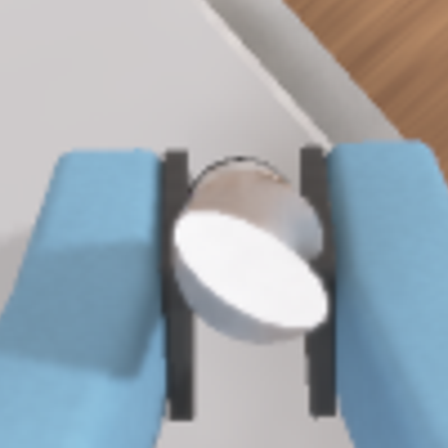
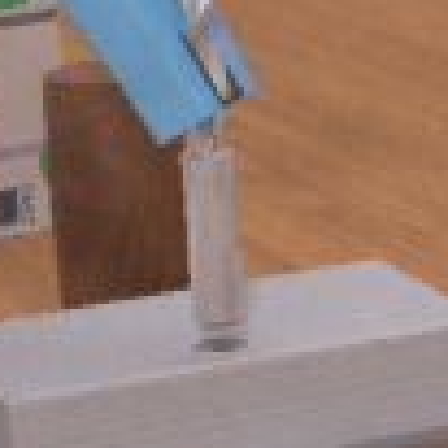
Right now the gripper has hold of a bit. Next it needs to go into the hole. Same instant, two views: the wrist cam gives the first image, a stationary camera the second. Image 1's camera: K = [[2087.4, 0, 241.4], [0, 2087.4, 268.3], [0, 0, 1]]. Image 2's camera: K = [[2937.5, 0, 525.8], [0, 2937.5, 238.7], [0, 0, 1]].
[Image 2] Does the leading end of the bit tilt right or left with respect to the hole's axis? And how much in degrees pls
0°
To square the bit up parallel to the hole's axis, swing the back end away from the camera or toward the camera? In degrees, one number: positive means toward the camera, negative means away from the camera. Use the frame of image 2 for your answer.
0
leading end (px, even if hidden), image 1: [241, 213]
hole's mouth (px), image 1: [240, 215]
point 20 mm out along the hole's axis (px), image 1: [241, 225]
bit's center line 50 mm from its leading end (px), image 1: [246, 243]
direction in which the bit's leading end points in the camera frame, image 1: [-0.01, -0.07, 1.00]
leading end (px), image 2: [220, 322]
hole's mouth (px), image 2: [220, 345]
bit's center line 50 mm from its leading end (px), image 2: [200, 70]
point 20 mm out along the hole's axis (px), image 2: [212, 245]
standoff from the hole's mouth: 4.6 mm
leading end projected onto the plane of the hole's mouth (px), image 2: [222, 345]
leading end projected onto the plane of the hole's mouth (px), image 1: [241, 211]
